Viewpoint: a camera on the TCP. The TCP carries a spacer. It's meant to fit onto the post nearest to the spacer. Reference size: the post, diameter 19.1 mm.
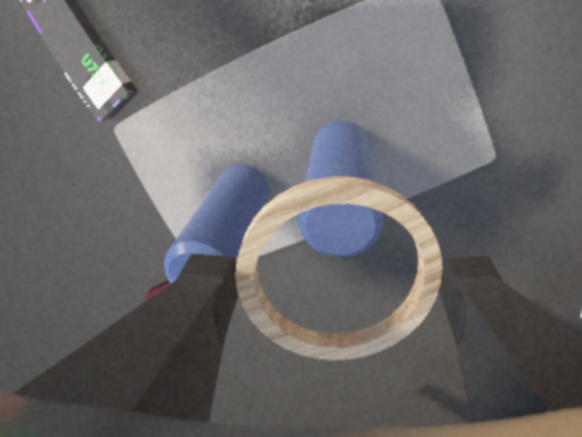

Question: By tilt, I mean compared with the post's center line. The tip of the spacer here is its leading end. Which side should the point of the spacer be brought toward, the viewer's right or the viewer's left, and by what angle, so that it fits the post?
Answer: The viewer's right, 4°
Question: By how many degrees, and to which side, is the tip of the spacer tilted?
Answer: 4° to the left
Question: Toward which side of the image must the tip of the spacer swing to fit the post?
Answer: Right
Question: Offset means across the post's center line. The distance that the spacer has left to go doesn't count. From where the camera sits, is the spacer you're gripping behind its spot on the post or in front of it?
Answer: Behind
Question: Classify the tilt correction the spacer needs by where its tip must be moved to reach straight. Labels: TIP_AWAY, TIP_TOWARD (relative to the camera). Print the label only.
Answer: TIP_TOWARD
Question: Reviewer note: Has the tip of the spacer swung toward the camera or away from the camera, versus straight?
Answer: The tip has swung 5° away from the camera.
